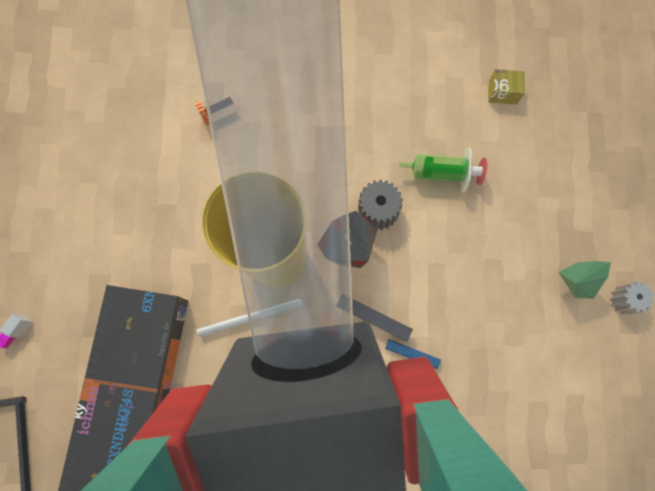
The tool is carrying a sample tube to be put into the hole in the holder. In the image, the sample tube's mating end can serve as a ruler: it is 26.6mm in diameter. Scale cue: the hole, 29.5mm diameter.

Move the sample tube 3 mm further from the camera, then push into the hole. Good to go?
Not yet. That move goes the wrong way. Tilt the sample tube's tail end 3 deg to the left and 7 deg further from the camera, pivoting on its leading end. Move the sample tube 3 mm nearer to the camera. Then push it straight in.

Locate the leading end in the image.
(305, 343)

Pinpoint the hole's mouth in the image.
(307, 352)

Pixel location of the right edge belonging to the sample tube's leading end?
(347, 337)

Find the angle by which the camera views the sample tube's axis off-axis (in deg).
59

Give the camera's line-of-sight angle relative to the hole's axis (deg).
65

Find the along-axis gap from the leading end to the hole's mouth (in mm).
2

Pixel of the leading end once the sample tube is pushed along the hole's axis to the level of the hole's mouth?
(305, 348)

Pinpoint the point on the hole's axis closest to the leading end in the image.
(306, 347)

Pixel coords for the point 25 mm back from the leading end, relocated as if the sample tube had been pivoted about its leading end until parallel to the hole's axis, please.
(289, 251)
